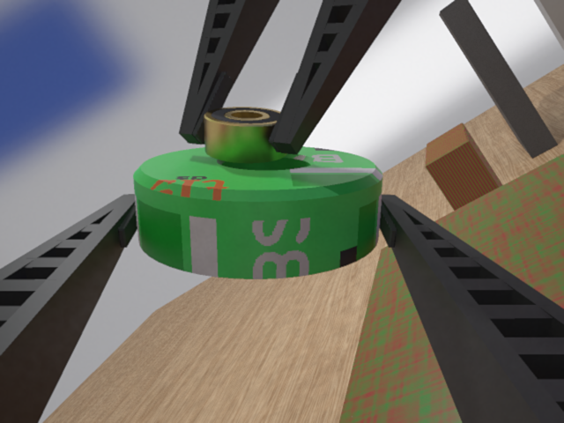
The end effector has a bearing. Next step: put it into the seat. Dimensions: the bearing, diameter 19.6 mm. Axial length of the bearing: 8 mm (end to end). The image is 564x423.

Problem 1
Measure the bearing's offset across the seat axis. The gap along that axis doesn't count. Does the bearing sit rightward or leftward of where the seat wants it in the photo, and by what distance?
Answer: Leftward, 4.6 mm
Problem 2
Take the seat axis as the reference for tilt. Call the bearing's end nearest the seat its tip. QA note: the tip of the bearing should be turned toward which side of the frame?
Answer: Right
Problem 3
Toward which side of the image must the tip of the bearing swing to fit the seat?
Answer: Right
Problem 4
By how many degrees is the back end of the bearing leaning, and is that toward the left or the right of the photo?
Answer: 1.6°, toward the right.
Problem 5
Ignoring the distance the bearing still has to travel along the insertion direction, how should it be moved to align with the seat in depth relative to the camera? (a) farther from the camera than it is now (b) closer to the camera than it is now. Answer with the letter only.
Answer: b
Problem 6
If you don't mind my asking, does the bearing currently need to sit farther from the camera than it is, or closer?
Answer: closer
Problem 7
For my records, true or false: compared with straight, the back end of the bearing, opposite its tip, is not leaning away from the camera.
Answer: True
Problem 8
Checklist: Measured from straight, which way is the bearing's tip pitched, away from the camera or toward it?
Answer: The tip is pitched 7.3° away from the camera.
